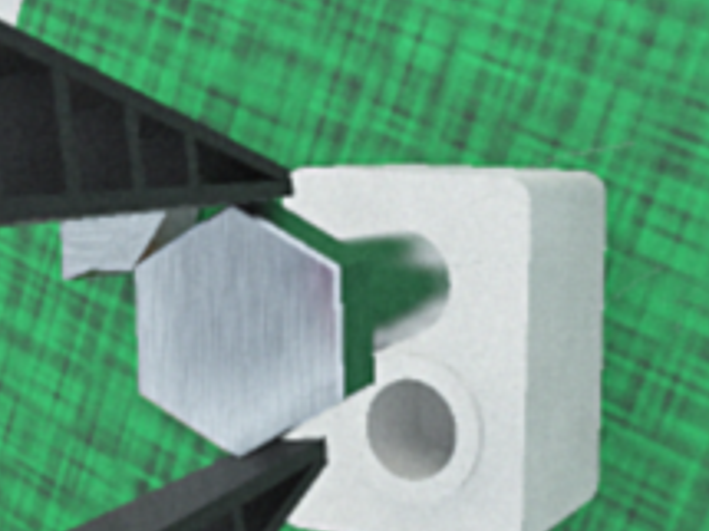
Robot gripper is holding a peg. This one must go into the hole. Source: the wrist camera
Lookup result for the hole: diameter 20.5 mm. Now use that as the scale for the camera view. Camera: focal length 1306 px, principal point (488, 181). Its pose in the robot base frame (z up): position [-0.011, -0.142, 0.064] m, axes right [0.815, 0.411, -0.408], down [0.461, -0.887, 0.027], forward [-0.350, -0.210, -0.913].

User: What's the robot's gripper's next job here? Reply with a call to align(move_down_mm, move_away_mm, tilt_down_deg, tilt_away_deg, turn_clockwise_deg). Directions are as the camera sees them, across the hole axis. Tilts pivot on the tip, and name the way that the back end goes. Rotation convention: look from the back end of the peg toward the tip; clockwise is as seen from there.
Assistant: align(26.5, 19.7, -3, 7, 0)
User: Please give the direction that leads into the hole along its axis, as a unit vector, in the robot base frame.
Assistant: [0.00, 0.00, -1.00]
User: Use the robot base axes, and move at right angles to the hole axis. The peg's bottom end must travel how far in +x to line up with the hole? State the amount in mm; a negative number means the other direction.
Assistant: +5.7
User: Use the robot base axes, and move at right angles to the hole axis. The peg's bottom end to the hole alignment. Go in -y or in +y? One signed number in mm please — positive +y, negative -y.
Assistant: -32.6
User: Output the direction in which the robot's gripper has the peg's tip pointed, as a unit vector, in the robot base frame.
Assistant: [-0.12, -0.06, -0.99]
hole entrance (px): (410, 429)
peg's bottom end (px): (399, 283)
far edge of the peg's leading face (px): (351, 300)
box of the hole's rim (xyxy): [365, 378, 457, 481]
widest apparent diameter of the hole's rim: 104 px
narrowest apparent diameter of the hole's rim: 90 px
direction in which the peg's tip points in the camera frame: [0.28, -0.03, 0.96]
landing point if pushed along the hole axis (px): (454, 271)
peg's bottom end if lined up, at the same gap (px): (352, 454)
